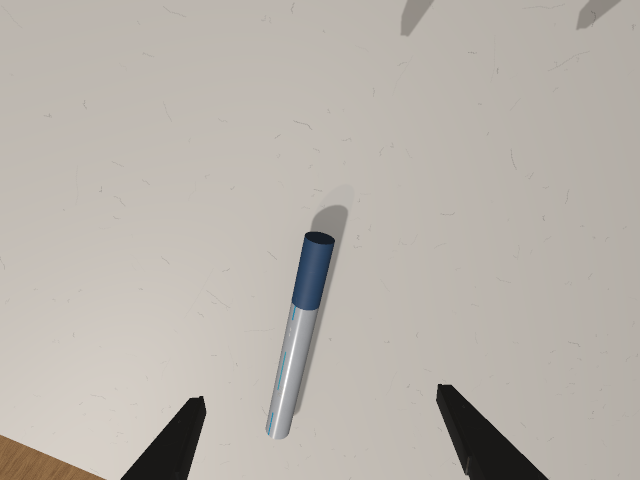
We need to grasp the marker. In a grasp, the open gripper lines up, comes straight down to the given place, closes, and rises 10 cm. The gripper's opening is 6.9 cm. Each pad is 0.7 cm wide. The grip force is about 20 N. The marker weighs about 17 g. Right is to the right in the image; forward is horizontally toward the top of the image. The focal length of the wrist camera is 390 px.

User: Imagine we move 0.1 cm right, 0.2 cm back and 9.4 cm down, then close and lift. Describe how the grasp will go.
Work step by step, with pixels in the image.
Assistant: Open fingertips: (249, 264) and (382, 258)
Their height above the table: 1.4 cm
Way in: clear.
The fingers overlap it by 0.2 cm from their tips.
They meet a corner or a slope.
That's too steep for friction to hold.
Answer: It slips out of the fingers as they lift.

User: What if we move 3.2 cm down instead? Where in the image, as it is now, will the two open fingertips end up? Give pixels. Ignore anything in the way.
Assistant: (225, 336) and (410, 327)

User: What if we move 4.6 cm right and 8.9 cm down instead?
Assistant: (337, 264) and (472, 258)
